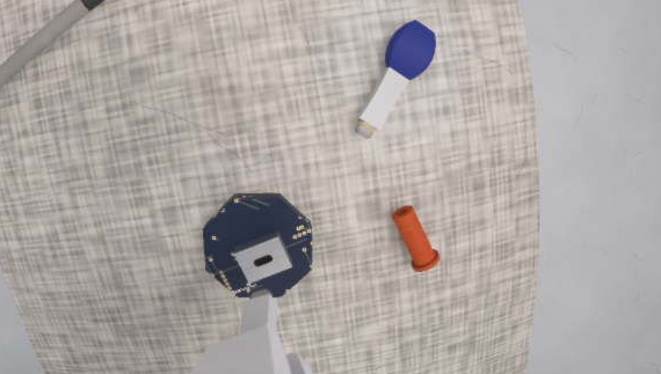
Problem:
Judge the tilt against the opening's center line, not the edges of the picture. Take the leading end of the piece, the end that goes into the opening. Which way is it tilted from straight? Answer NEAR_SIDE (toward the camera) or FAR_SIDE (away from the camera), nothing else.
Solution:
NEAR_SIDE
